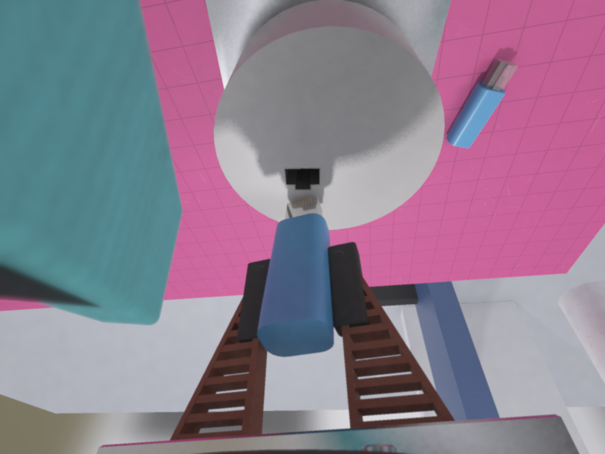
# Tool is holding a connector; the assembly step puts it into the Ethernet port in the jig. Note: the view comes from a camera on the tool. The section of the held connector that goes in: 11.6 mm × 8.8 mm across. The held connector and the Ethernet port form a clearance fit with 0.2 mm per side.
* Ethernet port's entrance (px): [302, 176]
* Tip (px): [304, 206]
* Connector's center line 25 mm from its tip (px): [301, 251]
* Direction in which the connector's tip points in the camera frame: [0.04, -0.60, 0.80]
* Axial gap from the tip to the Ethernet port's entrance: 2 mm
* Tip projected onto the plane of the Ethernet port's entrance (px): [305, 203]
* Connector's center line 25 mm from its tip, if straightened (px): [303, 260]
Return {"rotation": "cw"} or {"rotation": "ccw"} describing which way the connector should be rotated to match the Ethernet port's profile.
{"rotation": "cw"}
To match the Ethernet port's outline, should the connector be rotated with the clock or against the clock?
with
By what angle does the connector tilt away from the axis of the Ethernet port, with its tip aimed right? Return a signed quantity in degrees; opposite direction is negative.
1.2
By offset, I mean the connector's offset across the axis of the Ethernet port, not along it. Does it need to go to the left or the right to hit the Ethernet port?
left
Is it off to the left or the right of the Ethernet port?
right
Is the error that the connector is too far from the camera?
Yes
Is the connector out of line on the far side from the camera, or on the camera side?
On the far side from the camera, 12 mm.
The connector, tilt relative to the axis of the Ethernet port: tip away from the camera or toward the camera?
Away
